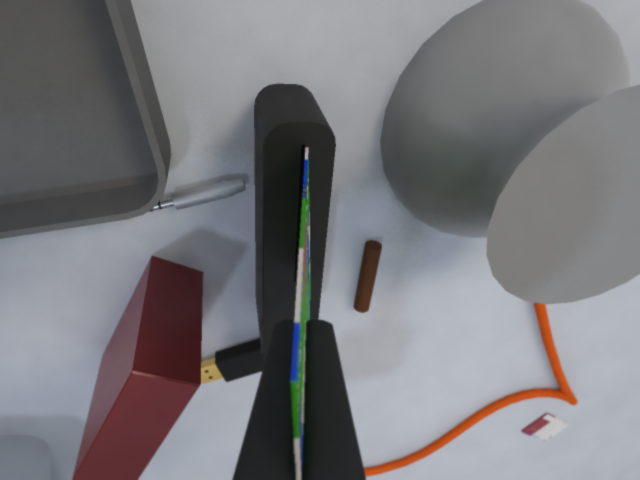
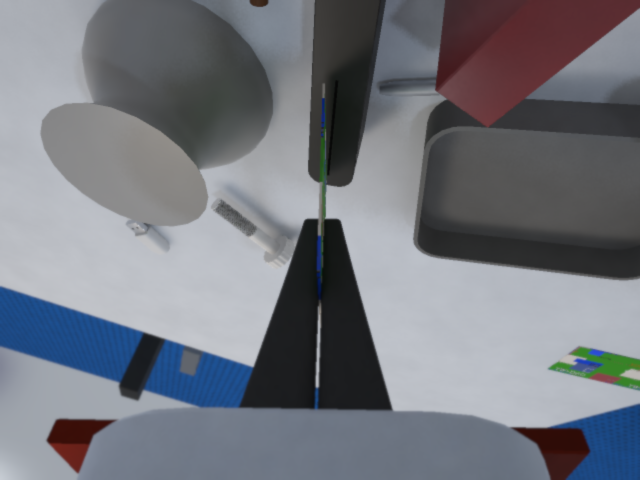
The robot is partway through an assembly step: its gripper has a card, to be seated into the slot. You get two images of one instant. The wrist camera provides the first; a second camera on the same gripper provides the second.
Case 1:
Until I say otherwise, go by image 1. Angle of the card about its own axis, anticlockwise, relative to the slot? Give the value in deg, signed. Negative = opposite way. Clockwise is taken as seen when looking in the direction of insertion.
+4

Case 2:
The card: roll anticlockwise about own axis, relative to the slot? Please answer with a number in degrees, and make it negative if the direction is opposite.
+4

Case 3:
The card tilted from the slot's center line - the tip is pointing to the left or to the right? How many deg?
right, 10°

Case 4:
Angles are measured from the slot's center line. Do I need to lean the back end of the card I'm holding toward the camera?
No.

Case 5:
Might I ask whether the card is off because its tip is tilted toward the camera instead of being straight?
No

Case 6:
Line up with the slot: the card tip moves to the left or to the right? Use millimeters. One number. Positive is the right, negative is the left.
-2.7

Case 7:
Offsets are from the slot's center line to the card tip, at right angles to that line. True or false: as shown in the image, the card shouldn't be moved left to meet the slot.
False

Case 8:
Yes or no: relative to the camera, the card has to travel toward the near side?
Yes

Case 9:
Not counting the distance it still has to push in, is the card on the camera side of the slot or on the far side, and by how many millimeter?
On the far side, 0.6 mm.
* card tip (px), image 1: (308, 222)
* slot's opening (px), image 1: (299, 219)
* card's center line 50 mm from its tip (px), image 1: (304, 332)
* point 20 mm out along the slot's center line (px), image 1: (309, 255)
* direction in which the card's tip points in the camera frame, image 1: [0.00, -0.57, 0.82]
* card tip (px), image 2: (324, 135)
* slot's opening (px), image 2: (331, 132)
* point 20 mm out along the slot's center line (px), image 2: (322, 164)
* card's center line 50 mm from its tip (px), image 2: (322, 226)
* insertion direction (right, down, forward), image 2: [0.21, -0.79, 0.57]
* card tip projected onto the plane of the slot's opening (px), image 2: (325, 132)
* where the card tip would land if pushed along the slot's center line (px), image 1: (307, 218)
